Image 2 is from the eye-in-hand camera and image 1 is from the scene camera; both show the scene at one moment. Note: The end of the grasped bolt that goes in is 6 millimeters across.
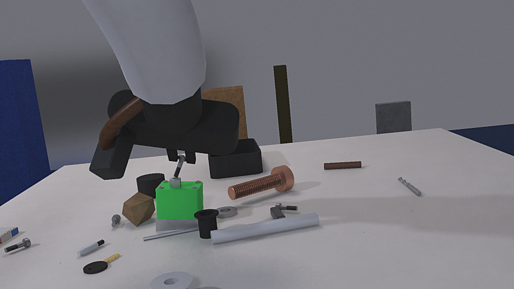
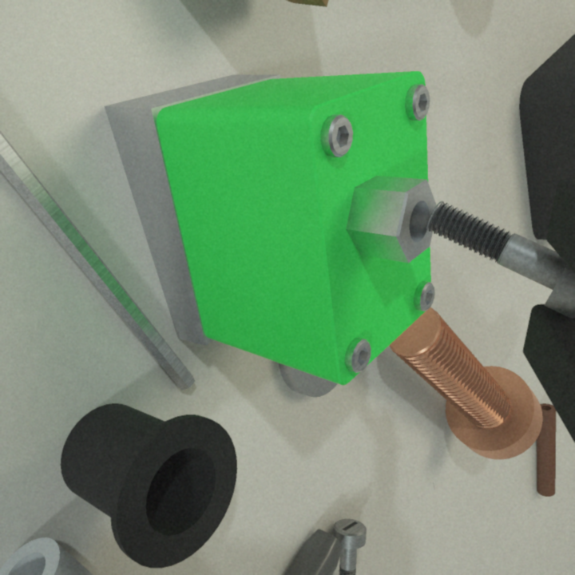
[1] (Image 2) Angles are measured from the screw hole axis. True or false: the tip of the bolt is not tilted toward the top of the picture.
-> False
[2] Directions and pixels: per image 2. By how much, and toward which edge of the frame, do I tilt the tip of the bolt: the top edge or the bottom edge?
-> 18° toward the bottom edge
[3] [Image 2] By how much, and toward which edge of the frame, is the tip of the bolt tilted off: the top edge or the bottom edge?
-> 18° toward the top edge
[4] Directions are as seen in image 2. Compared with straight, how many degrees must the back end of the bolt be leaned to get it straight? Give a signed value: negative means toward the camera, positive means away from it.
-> -12°
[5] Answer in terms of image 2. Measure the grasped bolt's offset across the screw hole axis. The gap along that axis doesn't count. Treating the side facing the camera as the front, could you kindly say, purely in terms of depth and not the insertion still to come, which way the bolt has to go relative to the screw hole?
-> Toward the front
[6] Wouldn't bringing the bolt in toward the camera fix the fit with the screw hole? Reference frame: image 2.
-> Yes
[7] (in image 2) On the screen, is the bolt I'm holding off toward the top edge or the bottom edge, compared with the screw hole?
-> top
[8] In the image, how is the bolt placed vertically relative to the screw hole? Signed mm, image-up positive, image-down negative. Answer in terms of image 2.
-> +1 mm
